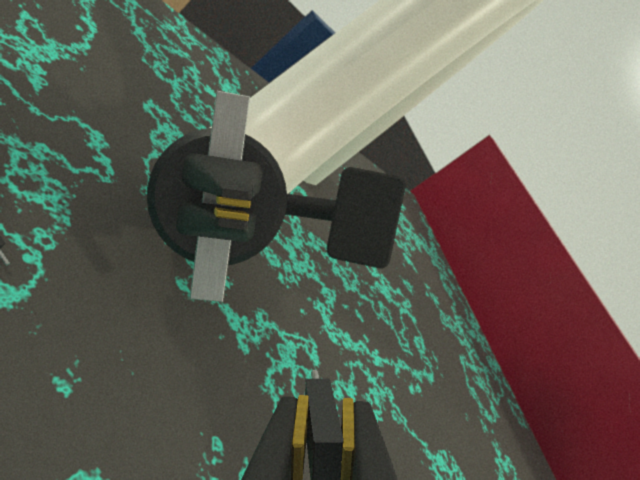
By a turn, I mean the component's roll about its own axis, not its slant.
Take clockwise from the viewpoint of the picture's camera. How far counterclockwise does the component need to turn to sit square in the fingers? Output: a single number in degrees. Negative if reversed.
0
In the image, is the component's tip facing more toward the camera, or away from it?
away
